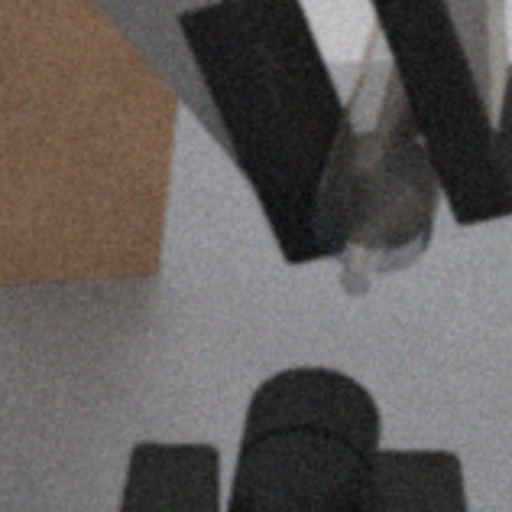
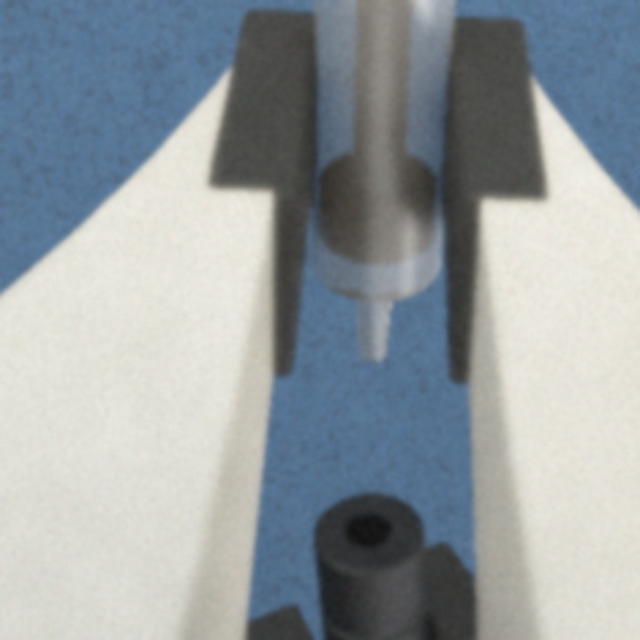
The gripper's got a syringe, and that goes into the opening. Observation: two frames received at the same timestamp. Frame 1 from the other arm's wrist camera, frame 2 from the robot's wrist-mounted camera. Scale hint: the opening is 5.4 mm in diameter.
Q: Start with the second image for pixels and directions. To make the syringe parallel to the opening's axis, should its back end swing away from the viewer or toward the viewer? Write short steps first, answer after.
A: Leading end at (371, 352)
30 mm back along its center line: (380, 107)
If it were straight, that would be at (351, 103)
The difference has a component of 5.0 px toward the viewer
At about 4.76 px/mm, that's 5.0 / 4.76 = 1.1 mm
Its back end leans asin(1.1 / 30) = 2° that way, so its leading end points away from the viewer
Answer: away
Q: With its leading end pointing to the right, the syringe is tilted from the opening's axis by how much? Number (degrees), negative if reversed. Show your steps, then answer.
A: Leading end at (371, 352)
30 mm back along its center line: (380, 107)
If it were straight, that would be at (351, 103)
The difference has a component of 28.4 px to the right
At about 10.11 px/mm, that's 28.4 / 10.11 = 2.8 mm
Its back end leans asin(2.8 / 30) = 5° that way, so its leading end points to the left
Answer: -5
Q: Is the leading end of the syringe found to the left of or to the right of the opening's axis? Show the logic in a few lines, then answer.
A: Leading end at (371, 352), opening at (368, 530)
Gap along the axis ≈ 23.8 mm
Pushed straight in, it lands at (385, 526)
Its miss has a component of 18.0 px to the right
Scale that way ≈ 8.89 px/mm
Offset = 18.0 / 8.89 = 2.0 mm
Answer: right
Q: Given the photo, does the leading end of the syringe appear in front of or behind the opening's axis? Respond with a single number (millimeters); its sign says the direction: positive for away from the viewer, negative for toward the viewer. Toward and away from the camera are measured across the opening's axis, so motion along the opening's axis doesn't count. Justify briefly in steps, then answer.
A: The second image: leading end at (371, 352), opening at (368, 530)
The first image: leading end at (355, 284), opening at (314, 420)
Let g be the gap along the axis, d the offset away from the second image's camera, and s the offset to the right in the second image
s ≈ 2.0 mm
In the second image it looks 17.7 mm out along the axis: 0.73 g + 0.68 d - 0.01 s = 17.7
In the first image it looks 14.5 mm out along the axis: 0.59 g - 0.74 d + 0.32 s = 14.5
Solving: g = 23.9 mm, d = 0.4 mm
Answer: 0.4
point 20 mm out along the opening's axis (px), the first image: (332, 305)
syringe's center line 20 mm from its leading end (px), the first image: (382, 183)
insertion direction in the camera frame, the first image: [-0.11, 0.56, -0.82]
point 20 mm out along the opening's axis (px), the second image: (355, 384)
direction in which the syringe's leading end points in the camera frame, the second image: [-0.03, 0.91, 0.41]
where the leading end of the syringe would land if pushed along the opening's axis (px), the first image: (335, 418)
